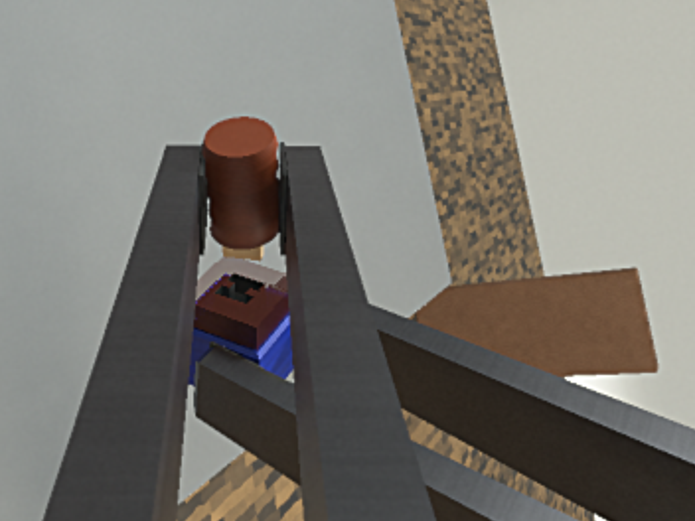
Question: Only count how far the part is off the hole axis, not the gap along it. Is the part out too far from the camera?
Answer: No
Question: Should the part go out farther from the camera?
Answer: Yes
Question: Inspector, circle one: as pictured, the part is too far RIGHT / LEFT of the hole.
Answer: Right
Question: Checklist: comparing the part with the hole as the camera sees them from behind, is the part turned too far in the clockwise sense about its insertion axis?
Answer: No
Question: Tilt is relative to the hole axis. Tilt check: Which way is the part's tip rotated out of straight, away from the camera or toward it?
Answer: The tip is rotated 5° away from the camera.
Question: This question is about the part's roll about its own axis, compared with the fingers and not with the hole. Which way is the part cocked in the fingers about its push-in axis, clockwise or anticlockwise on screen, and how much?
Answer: clockwise, 14°
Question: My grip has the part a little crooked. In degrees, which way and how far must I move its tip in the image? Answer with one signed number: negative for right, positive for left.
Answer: 2°
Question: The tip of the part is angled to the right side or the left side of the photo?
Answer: It is angled to the right side.
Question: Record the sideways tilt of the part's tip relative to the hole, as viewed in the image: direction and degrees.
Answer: Right, 2°
